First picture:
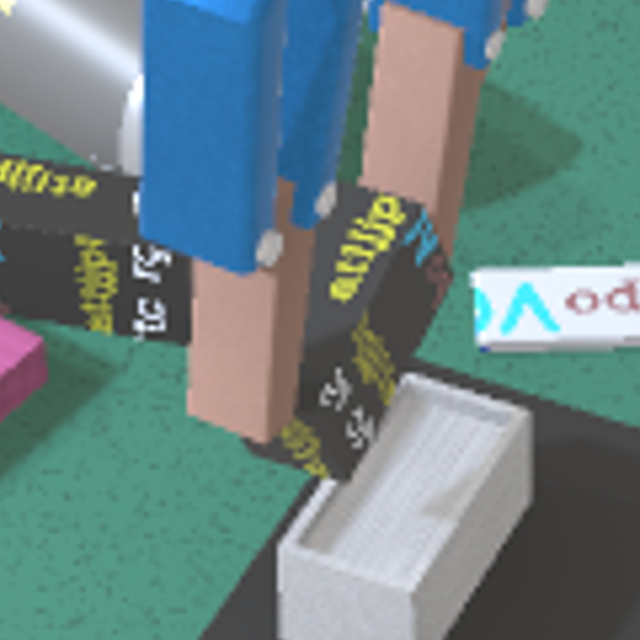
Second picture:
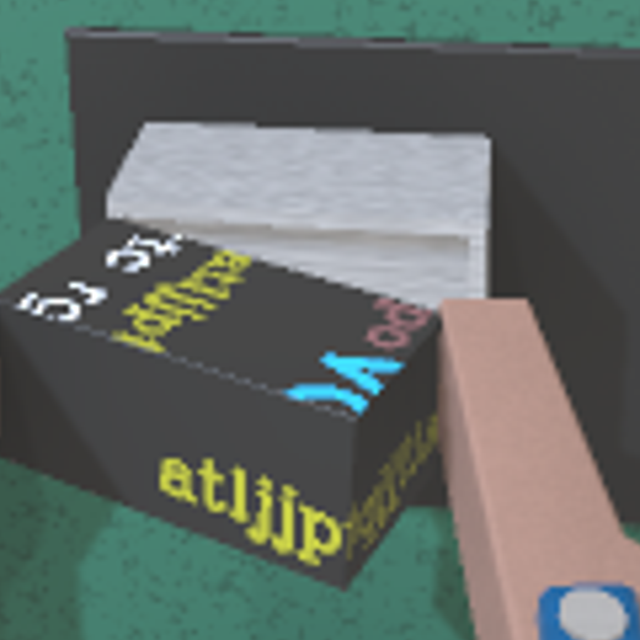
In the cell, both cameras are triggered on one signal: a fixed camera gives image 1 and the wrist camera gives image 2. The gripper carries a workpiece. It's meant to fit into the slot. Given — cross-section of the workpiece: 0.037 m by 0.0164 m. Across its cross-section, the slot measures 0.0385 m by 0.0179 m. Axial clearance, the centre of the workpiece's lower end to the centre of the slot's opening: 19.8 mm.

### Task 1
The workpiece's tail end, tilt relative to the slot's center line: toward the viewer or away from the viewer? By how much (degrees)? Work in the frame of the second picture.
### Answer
Toward, 1°
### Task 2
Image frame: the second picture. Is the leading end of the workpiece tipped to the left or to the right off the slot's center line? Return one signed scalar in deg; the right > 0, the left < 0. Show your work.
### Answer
Leading end at (266, 338)
20 mm back along its center line: (159, 437)
If it were straight, that would be at (231, 471)
The difference has a component of 78.3 px to the left
At about 11.47 px/mm, that's 78.3 / 11.47 = 6.8 mm
Its tail end leans asin(6.8 / 20) = 20° that way, so its leading end points to the right
Answer: 20
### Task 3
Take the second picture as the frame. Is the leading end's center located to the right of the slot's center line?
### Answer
No
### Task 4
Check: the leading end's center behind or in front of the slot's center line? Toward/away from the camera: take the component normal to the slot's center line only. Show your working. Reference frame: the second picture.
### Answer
The second picture: leading end at (266, 338), slot at (294, 297)
The first picture: leading end at (353, 365), slot at (405, 478)
Let g be the gap along the axis, d the offset away from the second picture's camera, and s the offset to the right in the second picture
s ≈ -1.8 mm
In the second picture it looks 4.5 mm out along the axis: 0.56 g + 0.83 d + 0.01 s = 4.5
In the first picture it looks 16.7 mm out along the axis: 0.71 g - 0.45 d + 0.54 s = 16.7
Solving: g = 19.9 mm, d = -8.0 mm
Answer: In front
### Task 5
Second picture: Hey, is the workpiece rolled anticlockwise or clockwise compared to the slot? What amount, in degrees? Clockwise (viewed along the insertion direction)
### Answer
Clockwise, 2°
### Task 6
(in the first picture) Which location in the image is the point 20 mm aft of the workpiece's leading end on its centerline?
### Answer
(317, 293)
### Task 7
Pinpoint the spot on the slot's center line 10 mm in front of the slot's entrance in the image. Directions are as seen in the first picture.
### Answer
(404, 430)
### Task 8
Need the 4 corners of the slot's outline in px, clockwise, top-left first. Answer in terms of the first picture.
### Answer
(405, 381), (513, 415), (405, 580), (294, 544)
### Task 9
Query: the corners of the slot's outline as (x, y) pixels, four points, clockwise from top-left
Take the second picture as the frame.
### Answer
(123, 216), (468, 236), (466, 377), (131, 353)
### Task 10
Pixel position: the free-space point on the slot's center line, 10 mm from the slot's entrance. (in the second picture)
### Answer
(281, 349)
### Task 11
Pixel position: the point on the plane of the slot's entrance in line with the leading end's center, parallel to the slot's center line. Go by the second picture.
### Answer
(294, 233)
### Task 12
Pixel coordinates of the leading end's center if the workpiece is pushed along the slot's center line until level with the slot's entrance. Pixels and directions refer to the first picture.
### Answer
(356, 462)
